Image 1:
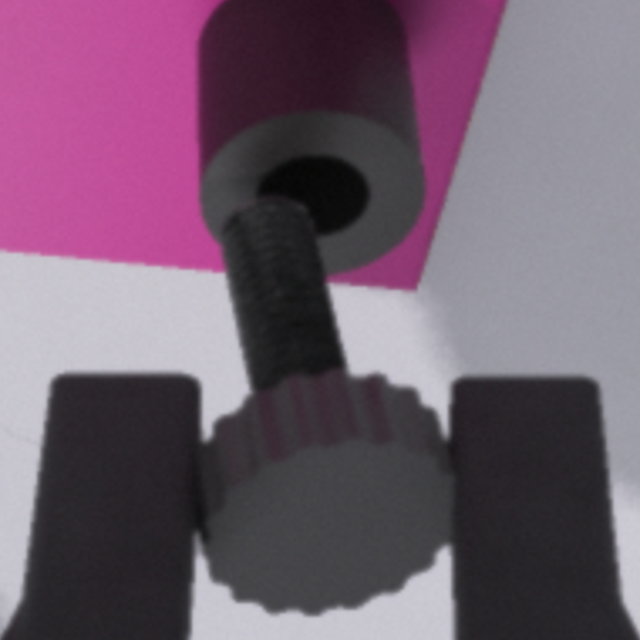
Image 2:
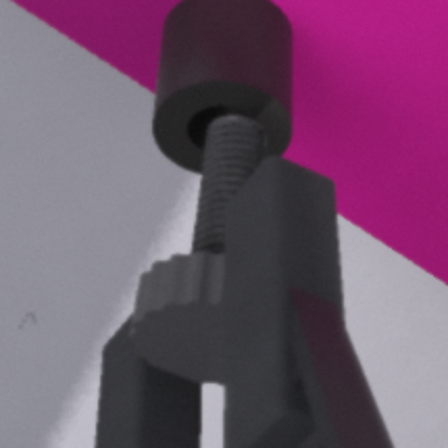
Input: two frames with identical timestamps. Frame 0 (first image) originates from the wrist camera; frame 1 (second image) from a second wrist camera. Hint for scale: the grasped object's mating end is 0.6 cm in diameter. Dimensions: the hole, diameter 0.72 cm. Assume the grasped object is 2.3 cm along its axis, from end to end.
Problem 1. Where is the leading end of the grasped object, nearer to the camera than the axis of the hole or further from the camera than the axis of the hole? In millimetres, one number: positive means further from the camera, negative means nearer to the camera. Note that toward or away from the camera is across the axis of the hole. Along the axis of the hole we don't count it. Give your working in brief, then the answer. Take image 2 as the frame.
Image 2: leading end at (237, 132), hole at (222, 130)
Image 1: leading end at (265, 229), hole at (313, 196)
Let g be the gap along the axis, d the offset away from image 2's camera, and s the offset to the right in image 2
s ≈ 1.5 mm
In image 2 it looks 0.1 mm out along the axis: 0.73 g + 0.68 d = 0.1
In image 1 it looks 1.7 mm out along the axis: 0.69 g - 0.32 d - 0.65 s = 1.7
Solving: g = 2.6 mm, d = -2.7 mm
Final answer: -2.7

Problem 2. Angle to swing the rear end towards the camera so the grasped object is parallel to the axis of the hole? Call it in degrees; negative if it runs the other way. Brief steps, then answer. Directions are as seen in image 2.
Leading end at (237, 132)
20 mm back along its center line: (214, 313)
If it were straight, that would be at (229, 300)
The difference has a component of 15.0 px further from the camera
At about 7.01 px/mm, that's 15.0 / 7.01 = 2.1 mm
Its rear end leans asin(2.1 / 20) = 6° that way, so its leading end points nearer to the camera
Final answer: 6

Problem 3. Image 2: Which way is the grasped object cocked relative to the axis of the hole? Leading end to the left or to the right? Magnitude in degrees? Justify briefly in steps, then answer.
Leading end at (237, 132)
20 mm back along its center line: (214, 313)
If it were straight, that would be at (229, 300)
The difference has a component of 14.3 px to the left
At about 11.29 px/mm, that's 14.3 / 11.29 = 1.3 mm
Its rear end leans asin(1.3 / 20) = 4° that way, so its leading end points to the right
Final answer: 4° right
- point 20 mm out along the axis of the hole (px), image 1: (331, 447)
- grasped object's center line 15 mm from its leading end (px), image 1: (307, 415)
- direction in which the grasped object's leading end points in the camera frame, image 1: [-0.20, -0.56, 0.80]
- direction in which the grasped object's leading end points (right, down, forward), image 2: [0.09, -0.69, 0.72]
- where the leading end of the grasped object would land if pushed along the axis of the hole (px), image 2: (238, 112)
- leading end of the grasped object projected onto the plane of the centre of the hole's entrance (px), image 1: (263, 198)
